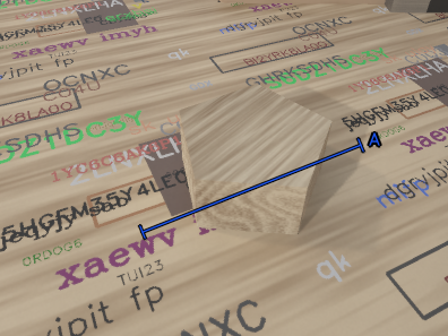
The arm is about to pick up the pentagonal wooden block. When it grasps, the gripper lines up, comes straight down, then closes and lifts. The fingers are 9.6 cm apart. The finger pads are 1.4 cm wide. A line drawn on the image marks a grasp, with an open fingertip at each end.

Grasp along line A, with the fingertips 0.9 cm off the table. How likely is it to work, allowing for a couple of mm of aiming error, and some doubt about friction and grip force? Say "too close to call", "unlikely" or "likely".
likely
